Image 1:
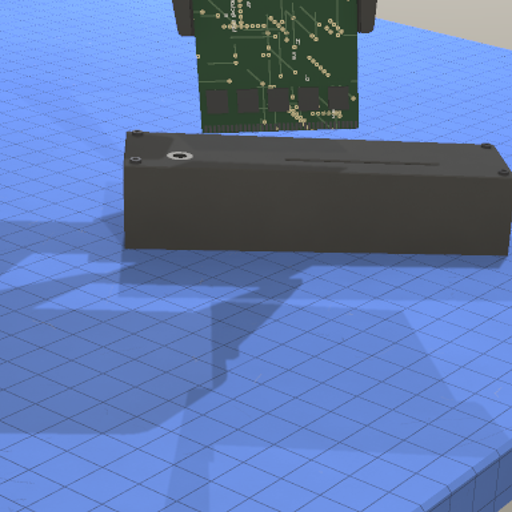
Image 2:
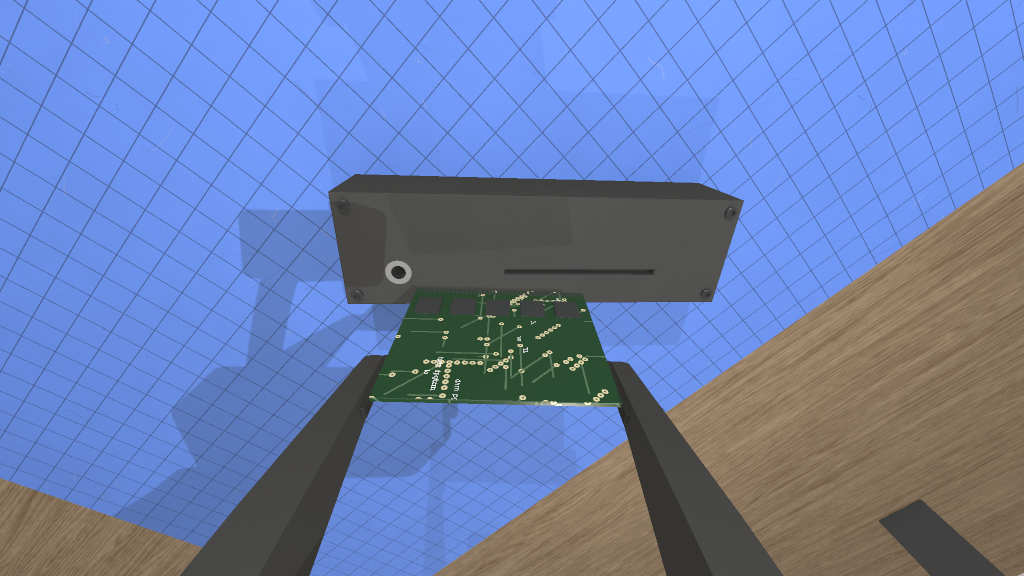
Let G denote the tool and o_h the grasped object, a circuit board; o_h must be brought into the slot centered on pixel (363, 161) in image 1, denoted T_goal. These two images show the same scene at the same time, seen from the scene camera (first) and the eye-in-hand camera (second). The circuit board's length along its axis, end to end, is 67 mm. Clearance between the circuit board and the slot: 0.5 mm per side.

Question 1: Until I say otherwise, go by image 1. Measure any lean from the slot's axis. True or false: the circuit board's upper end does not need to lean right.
false
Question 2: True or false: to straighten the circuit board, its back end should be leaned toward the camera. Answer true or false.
false
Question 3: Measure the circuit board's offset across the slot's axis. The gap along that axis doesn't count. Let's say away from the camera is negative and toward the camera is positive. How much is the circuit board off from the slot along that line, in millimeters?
+7.0 mm
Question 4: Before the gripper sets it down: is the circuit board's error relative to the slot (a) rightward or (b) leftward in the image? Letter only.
b
